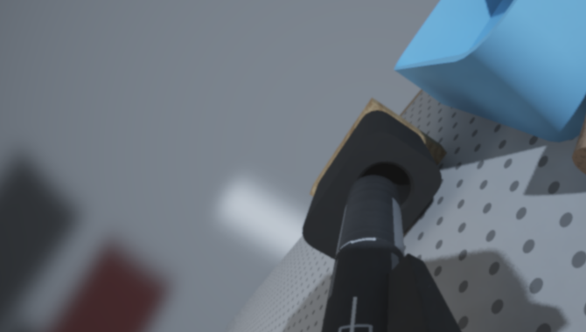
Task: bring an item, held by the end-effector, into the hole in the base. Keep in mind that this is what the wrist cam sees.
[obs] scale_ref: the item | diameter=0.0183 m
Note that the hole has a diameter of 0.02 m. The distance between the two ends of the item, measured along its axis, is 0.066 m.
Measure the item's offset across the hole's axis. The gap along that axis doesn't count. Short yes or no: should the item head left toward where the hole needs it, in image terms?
No
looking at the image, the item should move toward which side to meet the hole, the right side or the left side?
the right side
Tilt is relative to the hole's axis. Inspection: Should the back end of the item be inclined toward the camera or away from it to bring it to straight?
The back end should be inclined 3° toward the camera.
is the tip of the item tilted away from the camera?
no
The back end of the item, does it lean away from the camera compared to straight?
Yes
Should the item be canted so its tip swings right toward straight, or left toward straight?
Left
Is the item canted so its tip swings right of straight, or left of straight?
Right
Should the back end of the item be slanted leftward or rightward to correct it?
It should be slanted rightward.
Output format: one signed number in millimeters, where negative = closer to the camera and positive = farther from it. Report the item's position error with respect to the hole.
-1
